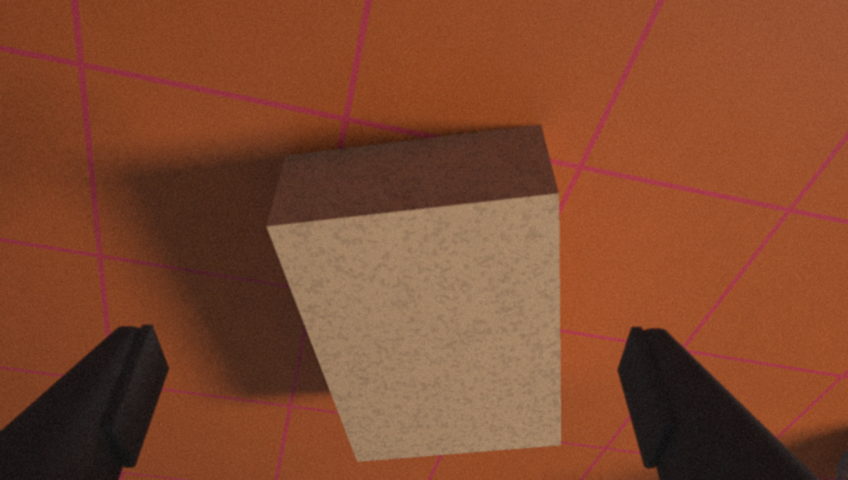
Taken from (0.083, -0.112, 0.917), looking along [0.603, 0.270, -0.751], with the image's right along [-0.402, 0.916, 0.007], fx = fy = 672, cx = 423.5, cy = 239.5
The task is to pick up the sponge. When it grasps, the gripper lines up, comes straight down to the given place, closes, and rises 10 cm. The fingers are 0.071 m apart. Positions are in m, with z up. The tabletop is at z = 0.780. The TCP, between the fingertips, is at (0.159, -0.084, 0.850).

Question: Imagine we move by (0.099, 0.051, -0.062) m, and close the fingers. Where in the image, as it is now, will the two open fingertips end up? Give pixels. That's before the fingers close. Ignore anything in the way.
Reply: (323, 418) and (536, 419)

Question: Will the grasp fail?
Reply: Yes

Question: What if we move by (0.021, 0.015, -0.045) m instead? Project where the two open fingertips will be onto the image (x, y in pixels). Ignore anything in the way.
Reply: (270, 262) and (580, 264)

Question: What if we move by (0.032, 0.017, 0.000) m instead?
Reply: (223, 469) and (598, 469)

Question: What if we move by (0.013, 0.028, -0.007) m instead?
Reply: (314, 398) and (697, 399)

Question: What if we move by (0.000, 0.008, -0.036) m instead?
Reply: (257, 213) and (615, 215)

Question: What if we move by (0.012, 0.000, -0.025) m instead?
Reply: (189, 280) and (556, 282)

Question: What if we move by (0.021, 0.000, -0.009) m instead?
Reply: (157, 374) and (546, 375)
